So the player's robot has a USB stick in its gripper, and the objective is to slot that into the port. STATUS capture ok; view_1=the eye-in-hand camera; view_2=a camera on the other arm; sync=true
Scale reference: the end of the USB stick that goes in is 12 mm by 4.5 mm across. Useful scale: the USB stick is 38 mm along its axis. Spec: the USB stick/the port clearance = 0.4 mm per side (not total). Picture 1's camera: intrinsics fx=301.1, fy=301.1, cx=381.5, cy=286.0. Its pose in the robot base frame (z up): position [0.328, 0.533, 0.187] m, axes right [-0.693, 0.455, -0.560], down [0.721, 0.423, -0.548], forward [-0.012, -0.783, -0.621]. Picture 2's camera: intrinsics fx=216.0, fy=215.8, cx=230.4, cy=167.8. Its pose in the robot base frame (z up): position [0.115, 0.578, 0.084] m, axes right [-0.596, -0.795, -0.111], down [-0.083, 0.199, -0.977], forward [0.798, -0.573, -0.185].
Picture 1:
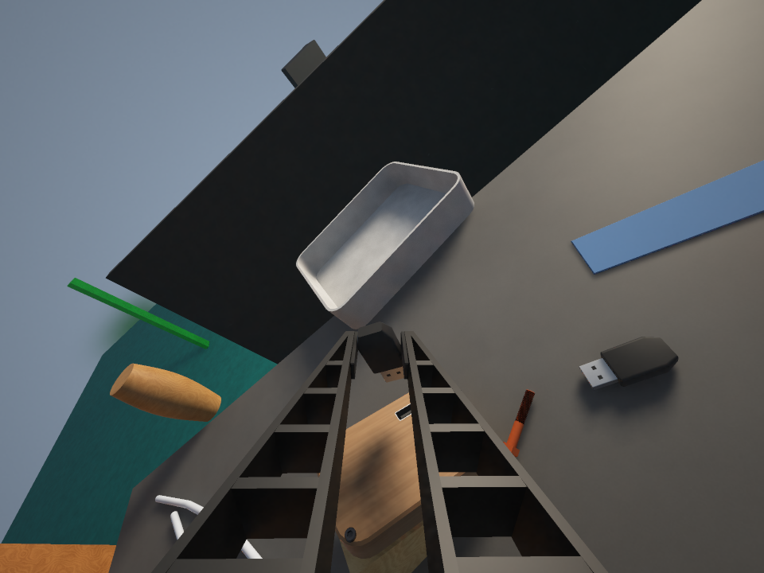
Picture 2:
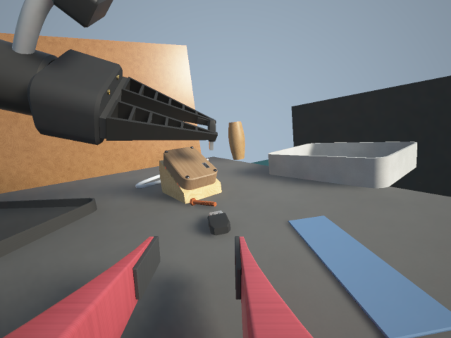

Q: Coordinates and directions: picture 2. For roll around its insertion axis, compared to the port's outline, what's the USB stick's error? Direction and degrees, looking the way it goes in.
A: Clockwise 26°

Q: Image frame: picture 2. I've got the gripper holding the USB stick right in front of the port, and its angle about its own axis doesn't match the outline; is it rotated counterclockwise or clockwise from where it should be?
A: It's rotated 26° clockwise from where it should be.

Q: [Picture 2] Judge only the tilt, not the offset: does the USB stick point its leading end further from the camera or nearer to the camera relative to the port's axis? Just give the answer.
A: Nearer

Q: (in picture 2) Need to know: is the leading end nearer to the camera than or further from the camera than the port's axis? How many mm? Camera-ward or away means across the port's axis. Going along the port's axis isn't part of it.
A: 2 mm further

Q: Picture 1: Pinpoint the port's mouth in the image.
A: (407, 410)

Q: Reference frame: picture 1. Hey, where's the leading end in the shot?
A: (396, 376)

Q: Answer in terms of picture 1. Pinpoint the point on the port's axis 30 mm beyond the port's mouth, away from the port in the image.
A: (399, 374)

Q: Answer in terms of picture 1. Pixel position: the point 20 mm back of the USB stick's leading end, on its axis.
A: (383, 353)

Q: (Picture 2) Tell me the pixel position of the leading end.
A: (211, 148)

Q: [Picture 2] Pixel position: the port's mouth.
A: (205, 165)

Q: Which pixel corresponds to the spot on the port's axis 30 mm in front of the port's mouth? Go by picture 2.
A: (208, 145)

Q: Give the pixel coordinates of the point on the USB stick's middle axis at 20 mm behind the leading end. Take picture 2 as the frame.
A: (211, 133)

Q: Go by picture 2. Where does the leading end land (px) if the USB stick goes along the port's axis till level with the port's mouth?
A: (208, 164)

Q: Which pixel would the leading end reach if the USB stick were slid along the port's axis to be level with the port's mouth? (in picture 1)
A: (403, 404)
